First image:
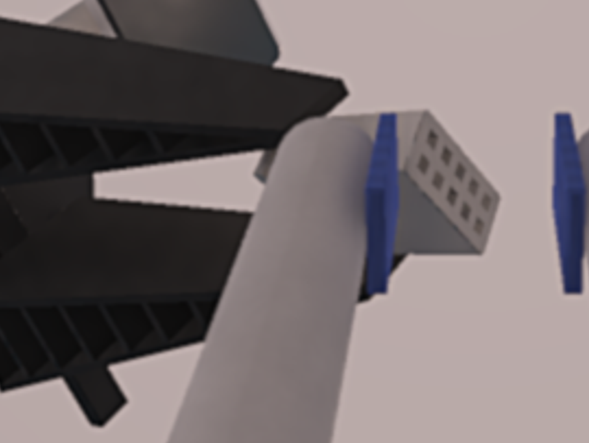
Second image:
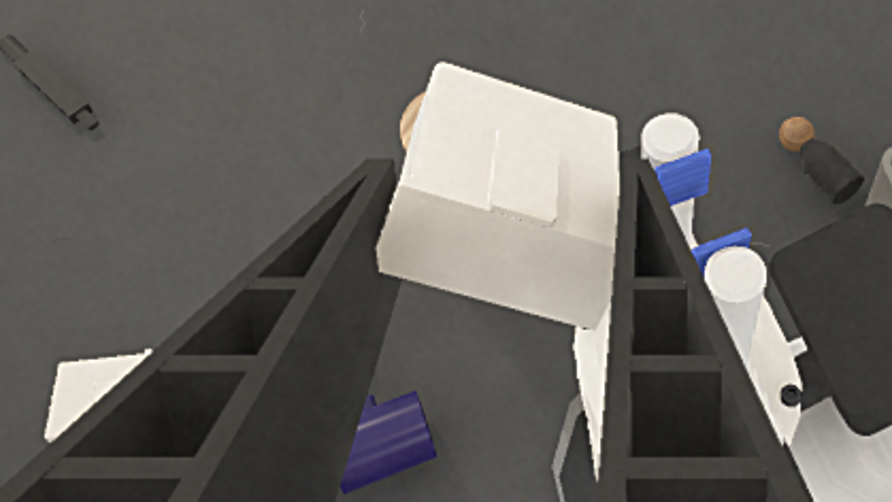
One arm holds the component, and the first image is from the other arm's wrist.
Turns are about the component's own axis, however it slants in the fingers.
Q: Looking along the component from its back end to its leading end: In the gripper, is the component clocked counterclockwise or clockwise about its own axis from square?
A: Clockwise

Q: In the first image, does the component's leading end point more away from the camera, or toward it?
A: Toward

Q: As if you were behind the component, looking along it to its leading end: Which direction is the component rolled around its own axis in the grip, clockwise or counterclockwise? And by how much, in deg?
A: Clockwise, 22 deg

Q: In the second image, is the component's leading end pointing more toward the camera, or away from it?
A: Away
